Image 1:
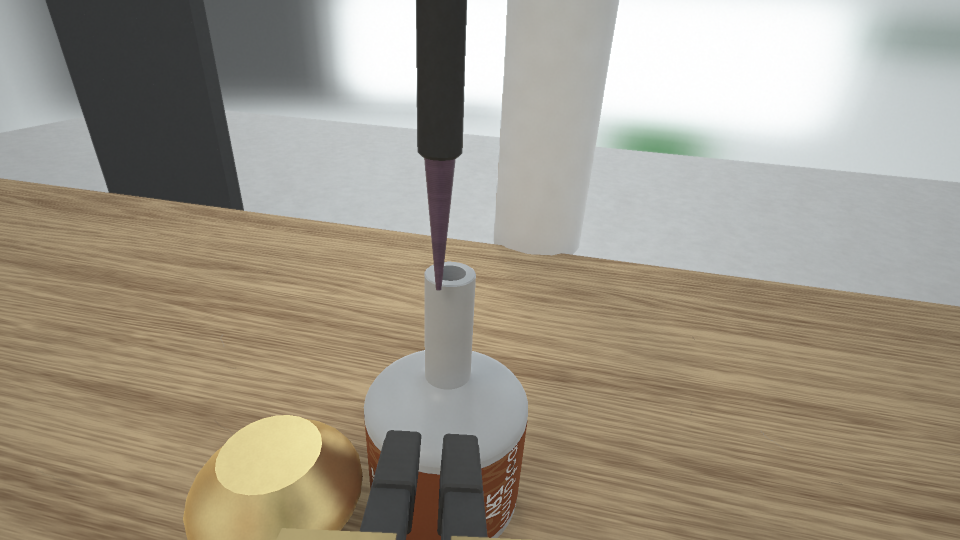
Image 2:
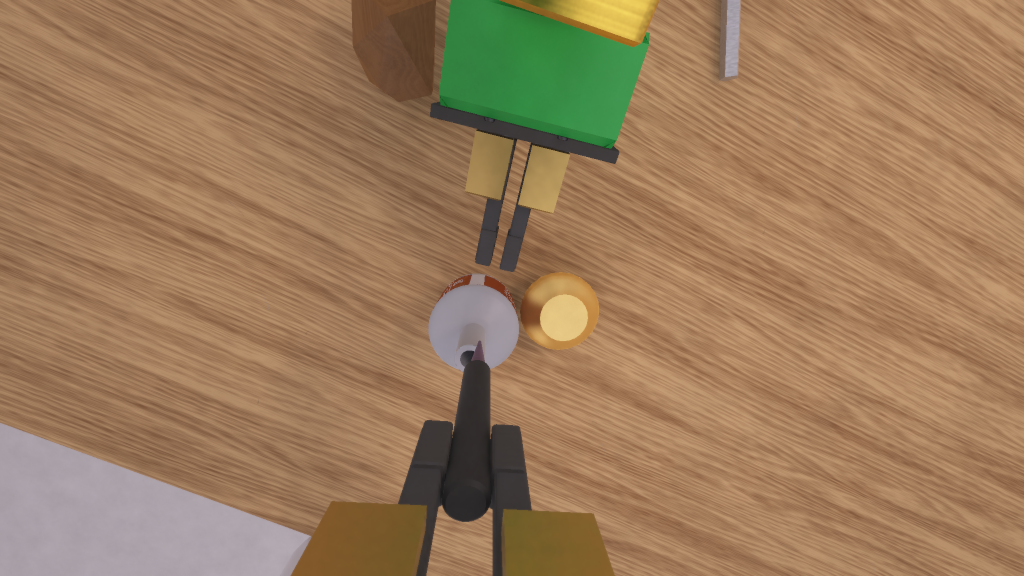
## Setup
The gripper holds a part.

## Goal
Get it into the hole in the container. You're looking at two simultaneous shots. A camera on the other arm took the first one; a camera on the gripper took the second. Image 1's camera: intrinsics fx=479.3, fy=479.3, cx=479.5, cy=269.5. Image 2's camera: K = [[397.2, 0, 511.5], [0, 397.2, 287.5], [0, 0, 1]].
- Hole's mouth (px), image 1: (450, 272)
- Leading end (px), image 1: (438, 289)
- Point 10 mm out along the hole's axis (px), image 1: (450, 243)
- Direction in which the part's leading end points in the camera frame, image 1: [-0.05, 0.88, 0.48]
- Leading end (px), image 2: (479, 341)
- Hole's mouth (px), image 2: (469, 359)
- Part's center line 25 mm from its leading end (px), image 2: (478, 359)
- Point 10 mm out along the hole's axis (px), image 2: (468, 366)
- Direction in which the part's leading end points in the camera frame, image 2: [-0.05, -0.19, 0.98]
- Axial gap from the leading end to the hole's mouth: 0.0002 m
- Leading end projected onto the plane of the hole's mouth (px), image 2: (479, 341)
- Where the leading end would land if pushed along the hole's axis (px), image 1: (438, 289)
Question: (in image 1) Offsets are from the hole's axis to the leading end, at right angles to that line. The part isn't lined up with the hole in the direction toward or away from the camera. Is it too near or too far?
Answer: Too near
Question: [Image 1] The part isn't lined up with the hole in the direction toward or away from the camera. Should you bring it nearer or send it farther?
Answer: Farther
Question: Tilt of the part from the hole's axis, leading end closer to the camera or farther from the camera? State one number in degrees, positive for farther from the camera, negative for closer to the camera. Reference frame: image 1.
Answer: 0
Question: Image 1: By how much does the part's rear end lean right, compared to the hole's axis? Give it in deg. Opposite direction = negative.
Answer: 0
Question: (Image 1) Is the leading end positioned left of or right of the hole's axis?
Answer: Left
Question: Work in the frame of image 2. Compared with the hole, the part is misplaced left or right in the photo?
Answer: Right
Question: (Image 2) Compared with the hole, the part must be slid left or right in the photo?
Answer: Left
